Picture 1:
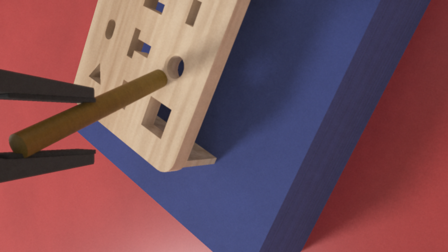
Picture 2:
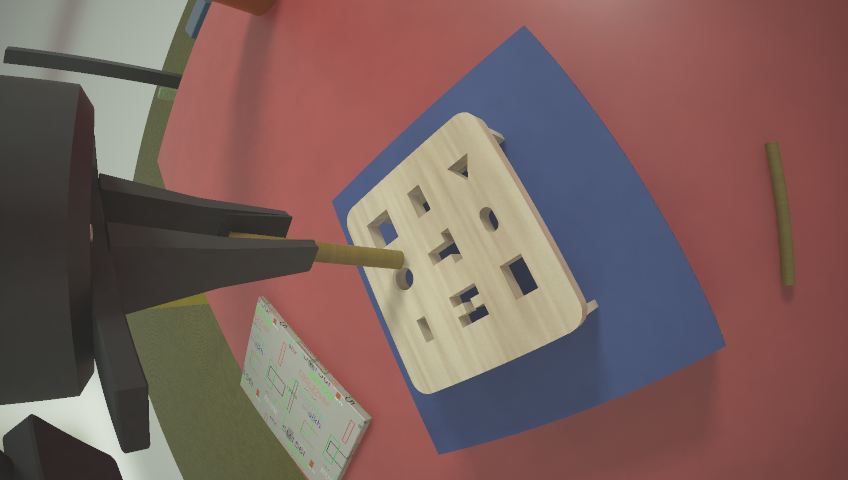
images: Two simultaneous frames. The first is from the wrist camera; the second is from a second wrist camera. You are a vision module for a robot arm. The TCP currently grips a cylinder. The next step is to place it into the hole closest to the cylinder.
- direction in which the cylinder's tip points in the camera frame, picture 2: [0.85, 0.11, 0.51]
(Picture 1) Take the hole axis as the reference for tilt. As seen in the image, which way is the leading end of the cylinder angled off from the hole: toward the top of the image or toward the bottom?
top
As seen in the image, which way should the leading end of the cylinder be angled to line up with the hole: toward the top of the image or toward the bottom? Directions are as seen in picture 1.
bottom
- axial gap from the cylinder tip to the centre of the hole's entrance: 1.5 mm
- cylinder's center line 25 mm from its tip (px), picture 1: [116, 99]
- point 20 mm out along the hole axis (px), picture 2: [365, 283]
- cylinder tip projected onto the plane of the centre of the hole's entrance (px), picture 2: [402, 259]
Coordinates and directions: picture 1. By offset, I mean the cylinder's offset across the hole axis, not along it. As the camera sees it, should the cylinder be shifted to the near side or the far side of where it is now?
the near side
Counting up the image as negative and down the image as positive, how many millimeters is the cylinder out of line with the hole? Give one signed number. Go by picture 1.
+5.0 mm
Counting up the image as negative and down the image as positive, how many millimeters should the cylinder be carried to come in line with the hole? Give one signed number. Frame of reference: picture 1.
-5.0 mm
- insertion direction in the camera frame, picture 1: [0.60, 0.00, 0.80]
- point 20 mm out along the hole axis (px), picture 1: [133, 60]
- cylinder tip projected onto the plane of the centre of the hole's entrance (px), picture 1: [162, 78]
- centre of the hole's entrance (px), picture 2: [402, 278]
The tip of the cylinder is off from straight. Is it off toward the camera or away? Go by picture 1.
away
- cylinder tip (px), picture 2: [399, 260]
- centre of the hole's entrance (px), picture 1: [173, 67]
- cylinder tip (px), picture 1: [159, 78]
